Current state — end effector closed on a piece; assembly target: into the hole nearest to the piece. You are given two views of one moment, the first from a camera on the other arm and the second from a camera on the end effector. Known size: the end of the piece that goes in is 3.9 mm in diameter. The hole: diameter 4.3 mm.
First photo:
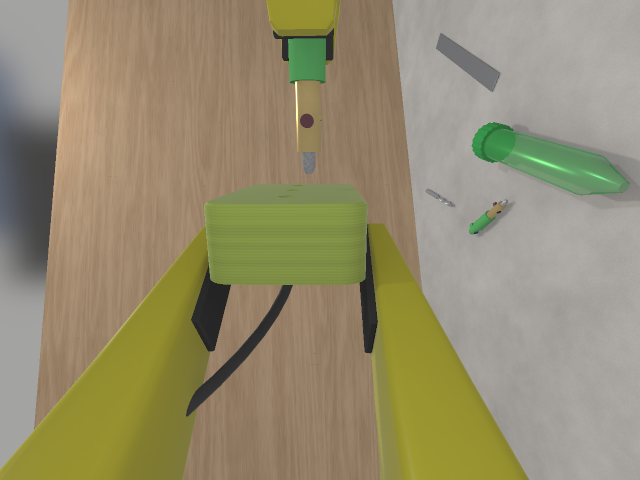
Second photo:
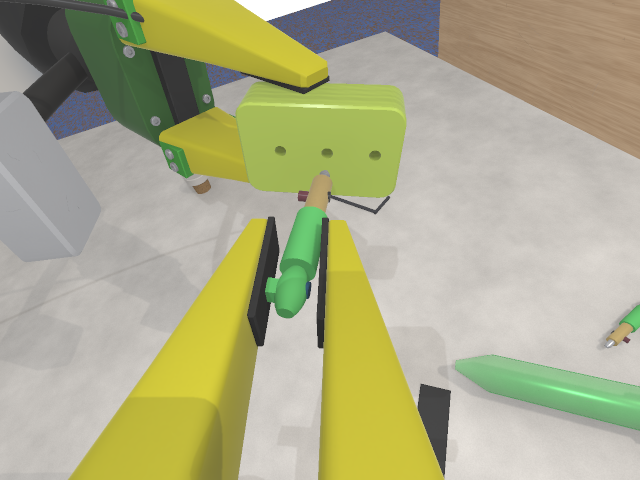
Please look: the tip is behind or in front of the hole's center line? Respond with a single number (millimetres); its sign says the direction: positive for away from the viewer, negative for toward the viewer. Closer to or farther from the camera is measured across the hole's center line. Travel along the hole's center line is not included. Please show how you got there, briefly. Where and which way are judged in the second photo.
The second photo: tip at [325, 172], hole at [327, 153]
The first photo: tip at [309, 173], hole at [293, 190]
Let g be the gap along the axis, d the offset away from the second photo's camera, and s the offset to the right in the second photo
s ≈ 0.6 mm
In the second photo it looks 6.7 mm out along the axis: 0.54 g + 0.84 d = 6.7
In the first photo it looks 4.9 mm out along the axis: 1.0 g - 0.02 d + 0.09 s = 4.9
Solving: g = 4.9 mm, d = 4.8 mm
Final answer: 4.8
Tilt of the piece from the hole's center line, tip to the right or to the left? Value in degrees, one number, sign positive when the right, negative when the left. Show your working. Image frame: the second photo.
Tip at [325, 172]
50 mm back along its center line: [294, 280]
If it were straight, that would be at [306, 281]
The difference has a component of 11.8 px to the left
At about 3.75 px/mm, that's 11.8 / 3.75 = 3.1 mm
Its back end leans asin(3.1 / 50) = 4° that way, so its tip points to the right
Final answer: 4
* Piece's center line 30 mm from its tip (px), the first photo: [307, 63]
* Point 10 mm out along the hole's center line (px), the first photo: [292, 156]
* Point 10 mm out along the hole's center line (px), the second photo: [324, 169]
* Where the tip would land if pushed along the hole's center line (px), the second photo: [326, 164]
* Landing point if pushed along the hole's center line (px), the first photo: [309, 190]
